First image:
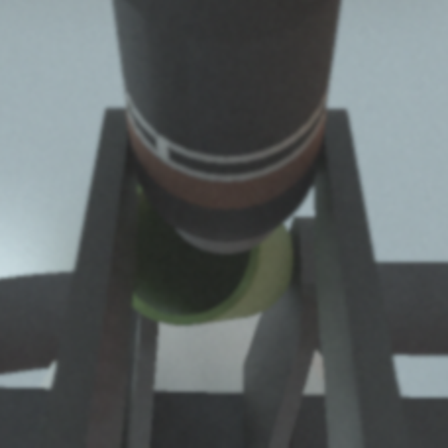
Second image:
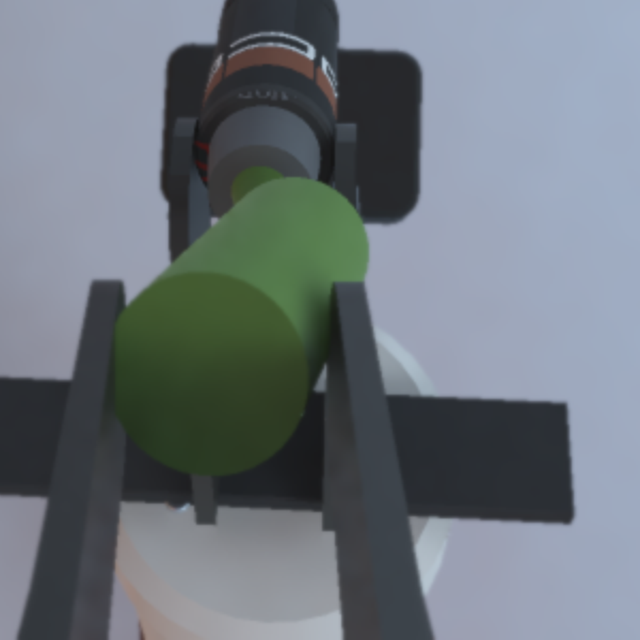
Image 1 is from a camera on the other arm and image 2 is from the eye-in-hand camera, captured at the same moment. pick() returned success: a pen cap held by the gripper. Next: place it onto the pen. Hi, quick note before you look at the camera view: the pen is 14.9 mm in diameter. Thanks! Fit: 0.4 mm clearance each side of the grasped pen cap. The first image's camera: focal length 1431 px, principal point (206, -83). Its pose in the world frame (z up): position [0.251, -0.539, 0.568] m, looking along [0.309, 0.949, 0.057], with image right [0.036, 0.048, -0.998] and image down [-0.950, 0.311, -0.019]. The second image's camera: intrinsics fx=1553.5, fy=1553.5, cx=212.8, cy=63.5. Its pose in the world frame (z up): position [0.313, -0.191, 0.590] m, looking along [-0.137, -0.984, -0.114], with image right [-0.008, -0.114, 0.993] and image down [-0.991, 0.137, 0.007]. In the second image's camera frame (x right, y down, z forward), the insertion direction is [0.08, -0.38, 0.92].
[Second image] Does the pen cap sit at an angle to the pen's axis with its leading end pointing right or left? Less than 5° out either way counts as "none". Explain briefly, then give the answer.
Leading end at (295, 250)
50 mm back along its center line: (216, 358)
If it were straight, that would be at (278, 521)
The difference has a component of 75.6 px left
At about 11.18 px/mm, that's 75.6 / 11.18 = 6.8 mm
Its back end leans asin(6.8 / 50) = 8° that way, so its leading end points right
So: right
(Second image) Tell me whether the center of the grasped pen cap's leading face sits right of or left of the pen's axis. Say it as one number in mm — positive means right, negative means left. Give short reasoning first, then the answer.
Leading end at (295, 250), pen at (257, 218)
Gap along the axis ≈ 4.4 mm
Pushed straight on, it lands at (296, 232)
Its miss has a component of 40.3 px right
Scale that way ≈ 8.16 px/mm
Offset = 40.3 / 8.16 = 4.9 mm
So: 4.9
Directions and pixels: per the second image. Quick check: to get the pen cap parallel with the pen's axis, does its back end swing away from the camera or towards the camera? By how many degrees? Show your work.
Leading end at (295, 250)
50 mm back along its center line: (216, 358)
If it were straight, that would be at (278, 521)
The difference has a component of 136.9 px towards the camera
At about 9.27 px/mm, that's 136.9 / 9.27 = 14.8 mm
Its back end leans asin(14.8 / 50) = 17° that way, so its leading end points away from the camera
So: 17° away
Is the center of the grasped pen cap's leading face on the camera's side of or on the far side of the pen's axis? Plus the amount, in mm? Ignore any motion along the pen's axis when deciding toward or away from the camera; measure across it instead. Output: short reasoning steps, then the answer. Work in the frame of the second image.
Leading end at (295, 250), pen at (257, 218)
Gap along the axis ≈ 4.4 mm
Pushed straight on, it lands at (296, 232)
Its miss has a component of 10.9 px away from the camera
Scale that way ≈ 7.21 px/mm
Offset = 10.9 / 7.21 = 1.5 mm
So: 1.5 mm to the far side
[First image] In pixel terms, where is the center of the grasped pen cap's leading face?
(183, 245)
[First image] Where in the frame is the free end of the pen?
(225, 216)
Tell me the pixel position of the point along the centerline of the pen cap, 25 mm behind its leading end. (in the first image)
(210, 251)
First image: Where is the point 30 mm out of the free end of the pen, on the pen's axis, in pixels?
(225, 299)
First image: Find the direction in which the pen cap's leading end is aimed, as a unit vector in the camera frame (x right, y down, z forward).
[-0.13, -0.25, -0.96]
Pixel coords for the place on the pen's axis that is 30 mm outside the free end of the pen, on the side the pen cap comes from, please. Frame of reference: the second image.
(242, 352)
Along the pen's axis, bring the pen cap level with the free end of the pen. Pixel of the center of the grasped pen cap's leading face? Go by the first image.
(182, 231)
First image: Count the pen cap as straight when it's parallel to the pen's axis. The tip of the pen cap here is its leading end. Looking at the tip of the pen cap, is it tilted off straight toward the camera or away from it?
Toward
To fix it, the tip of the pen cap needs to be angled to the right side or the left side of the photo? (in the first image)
It needs to be angled to the right side.
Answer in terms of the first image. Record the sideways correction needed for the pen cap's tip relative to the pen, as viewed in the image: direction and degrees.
Right, 7°
